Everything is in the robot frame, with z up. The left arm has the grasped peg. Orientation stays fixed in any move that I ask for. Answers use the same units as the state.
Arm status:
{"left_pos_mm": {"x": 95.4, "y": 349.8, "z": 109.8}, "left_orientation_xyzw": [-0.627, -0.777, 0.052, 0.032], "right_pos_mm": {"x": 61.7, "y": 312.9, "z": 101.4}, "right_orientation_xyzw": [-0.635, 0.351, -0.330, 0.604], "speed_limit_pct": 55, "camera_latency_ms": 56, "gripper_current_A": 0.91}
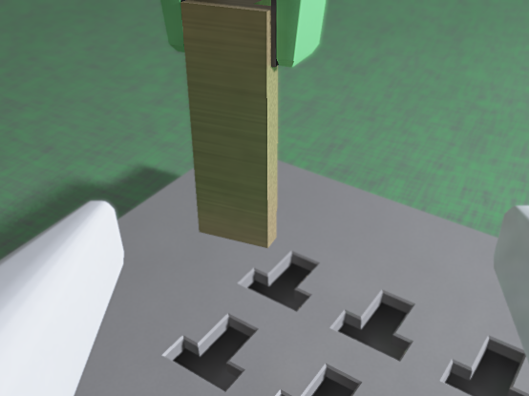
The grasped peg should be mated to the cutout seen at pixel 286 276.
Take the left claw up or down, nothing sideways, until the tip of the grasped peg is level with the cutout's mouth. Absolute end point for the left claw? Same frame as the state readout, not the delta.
{"x": 95.4, "y": 349.8, "z": 79.9}
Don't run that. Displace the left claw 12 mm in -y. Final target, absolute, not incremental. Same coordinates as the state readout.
{"x": 95.4, "y": 337.8, "z": 109.8}
